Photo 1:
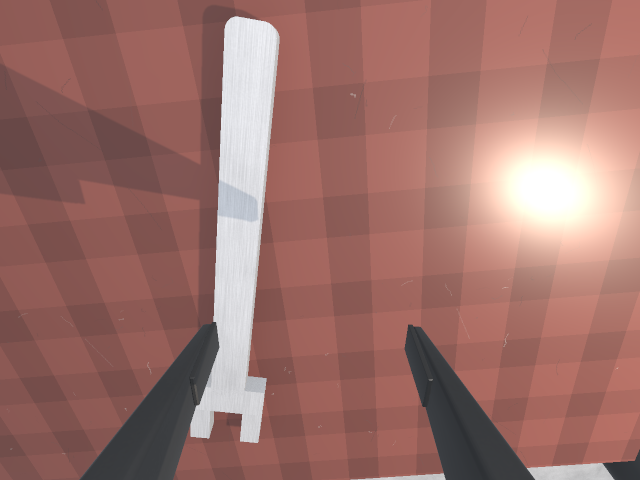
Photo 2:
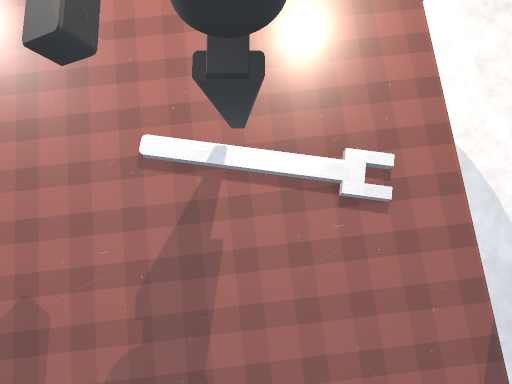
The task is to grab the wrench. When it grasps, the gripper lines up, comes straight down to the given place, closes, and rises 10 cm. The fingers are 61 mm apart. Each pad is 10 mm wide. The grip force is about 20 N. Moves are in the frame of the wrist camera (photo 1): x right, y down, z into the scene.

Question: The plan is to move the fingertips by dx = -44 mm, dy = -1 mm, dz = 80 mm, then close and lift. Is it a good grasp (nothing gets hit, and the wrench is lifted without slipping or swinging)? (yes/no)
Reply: yes

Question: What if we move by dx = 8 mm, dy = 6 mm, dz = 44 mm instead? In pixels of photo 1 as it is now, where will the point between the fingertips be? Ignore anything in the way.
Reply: (333, 322)

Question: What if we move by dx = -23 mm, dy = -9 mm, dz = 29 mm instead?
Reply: (256, 295)

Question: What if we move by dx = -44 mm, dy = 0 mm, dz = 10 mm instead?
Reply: (187, 328)

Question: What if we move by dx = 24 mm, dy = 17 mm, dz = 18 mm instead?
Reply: (378, 369)
